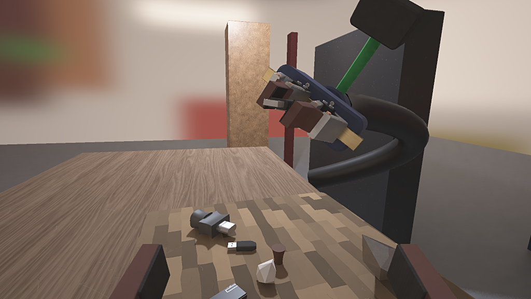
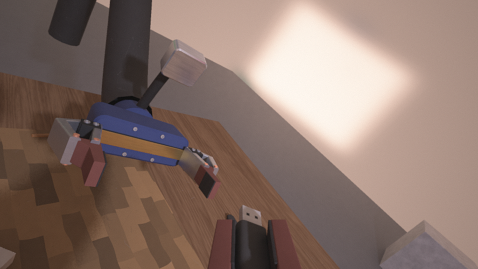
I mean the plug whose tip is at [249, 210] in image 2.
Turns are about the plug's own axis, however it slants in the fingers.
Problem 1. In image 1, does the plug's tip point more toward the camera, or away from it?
Toward
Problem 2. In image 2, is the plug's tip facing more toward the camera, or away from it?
Away
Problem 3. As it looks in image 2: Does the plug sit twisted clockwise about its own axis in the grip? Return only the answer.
Yes
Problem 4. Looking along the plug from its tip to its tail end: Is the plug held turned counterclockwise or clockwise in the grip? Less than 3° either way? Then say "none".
Counterclockwise
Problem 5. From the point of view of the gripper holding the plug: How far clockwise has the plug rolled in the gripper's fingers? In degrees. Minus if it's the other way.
+28
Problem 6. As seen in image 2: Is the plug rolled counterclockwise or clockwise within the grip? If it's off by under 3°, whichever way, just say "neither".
Clockwise
